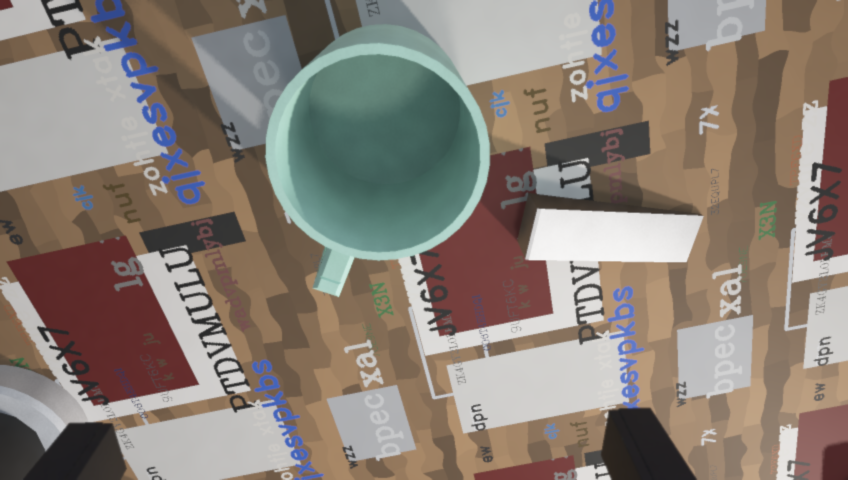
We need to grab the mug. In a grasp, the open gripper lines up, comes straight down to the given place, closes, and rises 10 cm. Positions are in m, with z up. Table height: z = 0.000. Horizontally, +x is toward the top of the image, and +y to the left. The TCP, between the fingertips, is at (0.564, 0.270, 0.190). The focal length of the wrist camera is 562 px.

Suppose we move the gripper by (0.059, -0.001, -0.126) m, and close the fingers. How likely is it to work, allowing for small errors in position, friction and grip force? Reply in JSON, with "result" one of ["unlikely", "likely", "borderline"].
{"result": "borderline"}

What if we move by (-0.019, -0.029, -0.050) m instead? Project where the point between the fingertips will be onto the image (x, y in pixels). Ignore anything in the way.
(469, 363)

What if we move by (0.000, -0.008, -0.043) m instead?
(402, 327)

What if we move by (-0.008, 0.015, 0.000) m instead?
(298, 467)

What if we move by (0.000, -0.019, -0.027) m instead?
(442, 362)

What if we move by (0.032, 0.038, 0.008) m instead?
(145, 343)

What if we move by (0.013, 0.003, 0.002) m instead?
(348, 397)
